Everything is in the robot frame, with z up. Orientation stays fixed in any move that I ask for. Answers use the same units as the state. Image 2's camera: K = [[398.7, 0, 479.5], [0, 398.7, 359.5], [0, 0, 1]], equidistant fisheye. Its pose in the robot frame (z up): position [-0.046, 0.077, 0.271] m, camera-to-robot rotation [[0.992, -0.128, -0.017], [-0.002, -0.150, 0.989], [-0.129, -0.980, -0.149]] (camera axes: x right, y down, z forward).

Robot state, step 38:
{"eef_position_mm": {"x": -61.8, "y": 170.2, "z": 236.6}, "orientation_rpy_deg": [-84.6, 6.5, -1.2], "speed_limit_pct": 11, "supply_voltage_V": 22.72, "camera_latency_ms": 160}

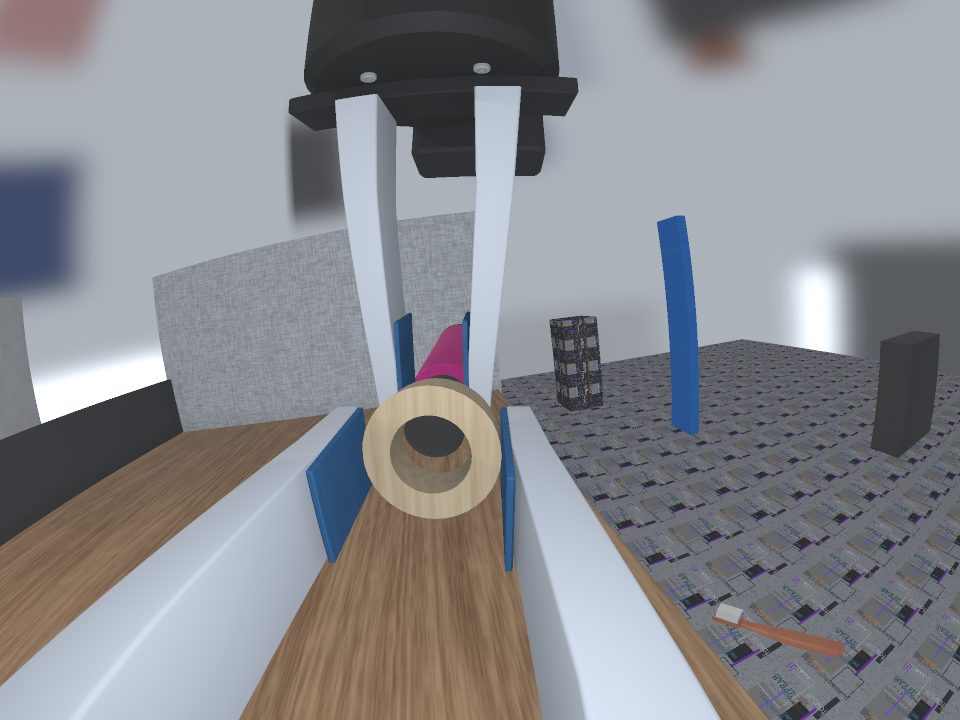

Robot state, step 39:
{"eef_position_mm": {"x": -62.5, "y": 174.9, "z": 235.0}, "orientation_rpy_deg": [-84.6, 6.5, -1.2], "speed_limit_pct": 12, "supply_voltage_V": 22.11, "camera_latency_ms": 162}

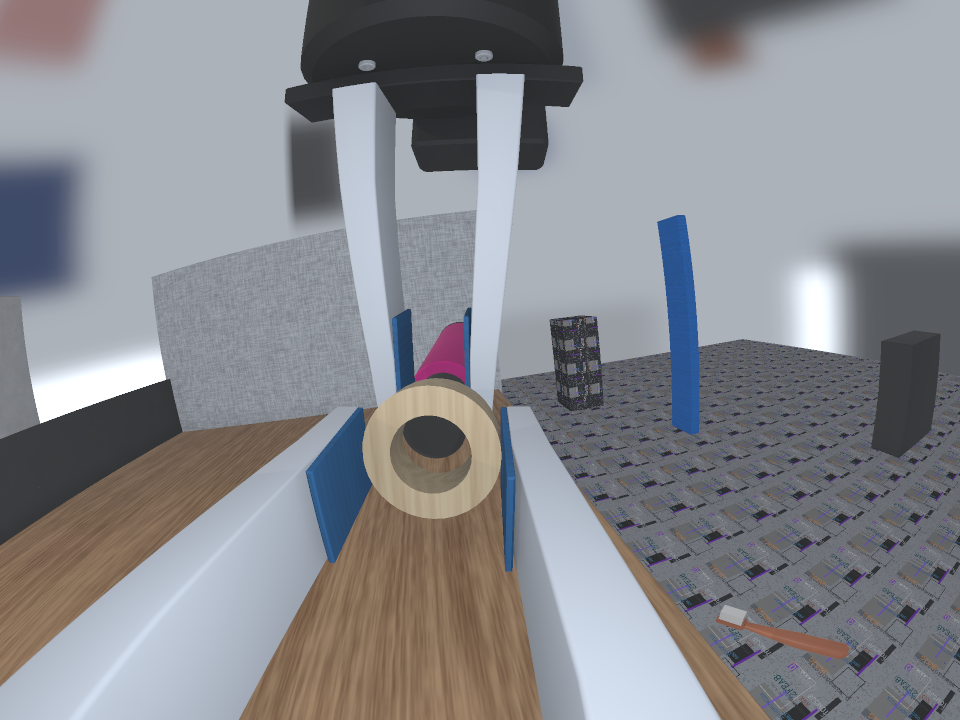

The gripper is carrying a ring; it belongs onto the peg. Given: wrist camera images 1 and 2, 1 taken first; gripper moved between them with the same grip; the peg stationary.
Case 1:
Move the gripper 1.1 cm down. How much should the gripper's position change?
{"x": 0.0, "y": 0.0, "z": -11.0}

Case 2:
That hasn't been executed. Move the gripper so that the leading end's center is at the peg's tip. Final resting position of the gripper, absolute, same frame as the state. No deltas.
{"x": -64.3, "y": 179.2, "z": 235.6}

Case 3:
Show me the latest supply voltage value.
22.11 V

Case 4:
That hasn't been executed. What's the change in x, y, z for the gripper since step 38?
{"x": -0.7, "y": 4.7, "z": -1.6}
